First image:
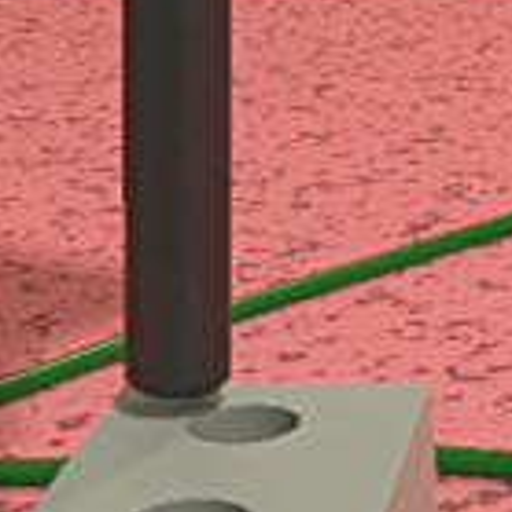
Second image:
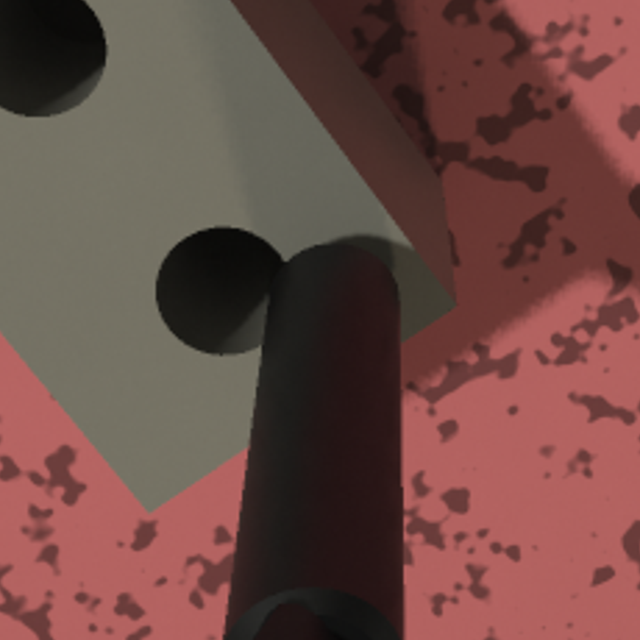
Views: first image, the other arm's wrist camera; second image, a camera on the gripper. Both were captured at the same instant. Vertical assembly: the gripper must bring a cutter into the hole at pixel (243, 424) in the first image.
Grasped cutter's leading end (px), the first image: [177, 387]
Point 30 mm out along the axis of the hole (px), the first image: [221, 135]
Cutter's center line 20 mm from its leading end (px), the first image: [177, 198]
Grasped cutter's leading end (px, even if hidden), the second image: [334, 297]
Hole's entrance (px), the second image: [224, 291]
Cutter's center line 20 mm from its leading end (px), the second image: [328, 411]
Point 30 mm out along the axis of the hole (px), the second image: [191, 434]
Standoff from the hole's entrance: 2.1 mm
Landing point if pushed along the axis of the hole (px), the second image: [335, 289]
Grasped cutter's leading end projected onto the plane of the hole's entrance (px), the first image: [179, 406]

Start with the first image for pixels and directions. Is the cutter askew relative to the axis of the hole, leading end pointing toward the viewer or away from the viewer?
Toward

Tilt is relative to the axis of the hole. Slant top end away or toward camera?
toward

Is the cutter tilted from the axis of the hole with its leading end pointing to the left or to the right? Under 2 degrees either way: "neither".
Left

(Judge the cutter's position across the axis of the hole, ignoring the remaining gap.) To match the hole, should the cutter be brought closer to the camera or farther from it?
Closer

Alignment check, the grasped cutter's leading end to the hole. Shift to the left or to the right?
Right
